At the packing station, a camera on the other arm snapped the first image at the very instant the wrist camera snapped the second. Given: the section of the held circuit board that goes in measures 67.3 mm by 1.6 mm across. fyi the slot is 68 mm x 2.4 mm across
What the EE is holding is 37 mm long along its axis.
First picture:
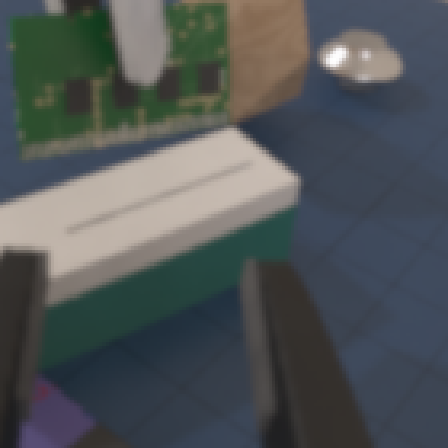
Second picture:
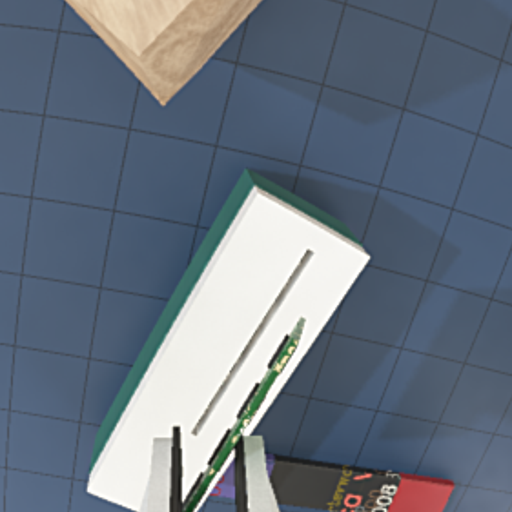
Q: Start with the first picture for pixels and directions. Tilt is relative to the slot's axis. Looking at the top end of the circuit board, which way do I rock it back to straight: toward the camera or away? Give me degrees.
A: Toward the camera, 20°
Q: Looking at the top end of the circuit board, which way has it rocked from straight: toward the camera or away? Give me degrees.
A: Away from the camera, 20°
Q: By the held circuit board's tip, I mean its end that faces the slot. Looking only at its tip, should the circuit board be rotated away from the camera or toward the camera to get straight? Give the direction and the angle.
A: Away from the camera, 20°
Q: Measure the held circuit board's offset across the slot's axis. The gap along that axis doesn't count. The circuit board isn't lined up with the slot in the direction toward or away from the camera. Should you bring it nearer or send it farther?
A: Farther
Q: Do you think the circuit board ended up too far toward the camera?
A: Yes
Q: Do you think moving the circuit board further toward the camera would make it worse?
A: Yes
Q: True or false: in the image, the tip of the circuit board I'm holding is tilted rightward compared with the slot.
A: True
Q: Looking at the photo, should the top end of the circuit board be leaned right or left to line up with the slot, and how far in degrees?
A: Right, 3°
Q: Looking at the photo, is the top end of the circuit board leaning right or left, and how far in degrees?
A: Left, 3°
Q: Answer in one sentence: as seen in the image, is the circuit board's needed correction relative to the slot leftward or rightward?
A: Its needed correction is rightward.
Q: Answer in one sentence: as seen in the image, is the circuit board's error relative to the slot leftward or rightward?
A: Its error is leftward.
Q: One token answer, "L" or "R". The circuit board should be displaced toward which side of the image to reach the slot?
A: R
